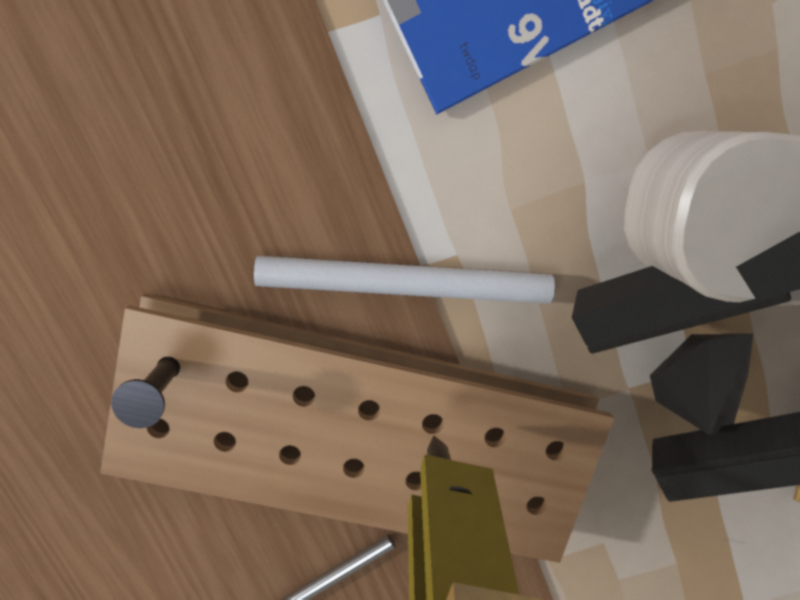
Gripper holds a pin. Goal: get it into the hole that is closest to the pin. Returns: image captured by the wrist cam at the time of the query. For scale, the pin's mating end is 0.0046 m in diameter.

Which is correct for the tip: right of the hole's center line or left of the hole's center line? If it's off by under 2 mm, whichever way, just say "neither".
neither

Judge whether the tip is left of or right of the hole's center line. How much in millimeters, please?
0 mm

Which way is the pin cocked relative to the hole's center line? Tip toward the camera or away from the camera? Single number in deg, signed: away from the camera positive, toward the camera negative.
1.5

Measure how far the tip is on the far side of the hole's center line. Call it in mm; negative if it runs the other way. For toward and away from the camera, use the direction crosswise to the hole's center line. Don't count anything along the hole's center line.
-3

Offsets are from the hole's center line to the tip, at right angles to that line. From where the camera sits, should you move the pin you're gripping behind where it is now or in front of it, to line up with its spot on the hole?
Behind

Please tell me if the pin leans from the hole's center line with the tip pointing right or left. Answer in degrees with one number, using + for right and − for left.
-1.0

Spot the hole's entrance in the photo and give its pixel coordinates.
[432, 424]

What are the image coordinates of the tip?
[434, 436]

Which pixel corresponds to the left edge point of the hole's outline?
[422, 426]

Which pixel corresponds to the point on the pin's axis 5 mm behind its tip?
[436, 447]

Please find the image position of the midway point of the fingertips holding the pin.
[449, 485]

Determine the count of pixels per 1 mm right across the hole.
4.2

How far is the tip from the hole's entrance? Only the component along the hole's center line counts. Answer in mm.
11 mm

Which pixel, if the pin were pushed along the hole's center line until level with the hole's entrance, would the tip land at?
[429, 414]

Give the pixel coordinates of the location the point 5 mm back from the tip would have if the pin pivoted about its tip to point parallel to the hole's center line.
[436, 447]
